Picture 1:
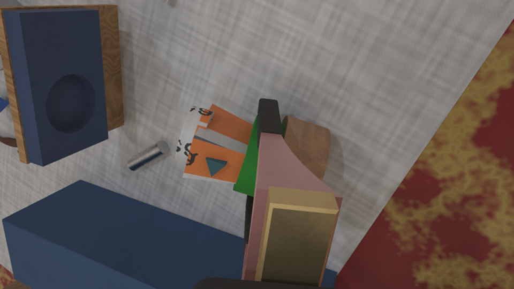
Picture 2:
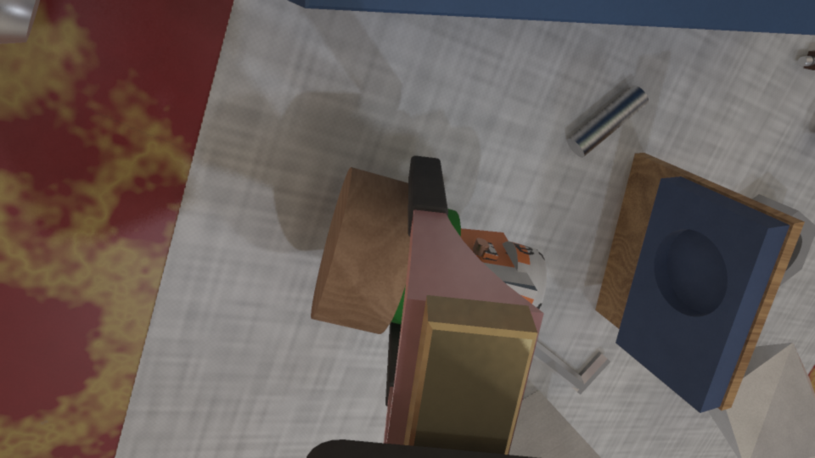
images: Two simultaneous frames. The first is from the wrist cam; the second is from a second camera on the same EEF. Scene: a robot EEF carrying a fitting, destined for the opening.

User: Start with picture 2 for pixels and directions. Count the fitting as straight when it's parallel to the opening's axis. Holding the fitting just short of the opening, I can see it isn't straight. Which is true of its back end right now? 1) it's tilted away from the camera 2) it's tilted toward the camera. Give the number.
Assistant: 1
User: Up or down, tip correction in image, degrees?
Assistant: Up 22°
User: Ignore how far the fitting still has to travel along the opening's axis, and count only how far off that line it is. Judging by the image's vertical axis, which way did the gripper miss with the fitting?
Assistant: Up
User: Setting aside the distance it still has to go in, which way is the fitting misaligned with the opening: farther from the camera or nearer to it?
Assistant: Farther
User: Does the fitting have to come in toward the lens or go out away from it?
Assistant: in
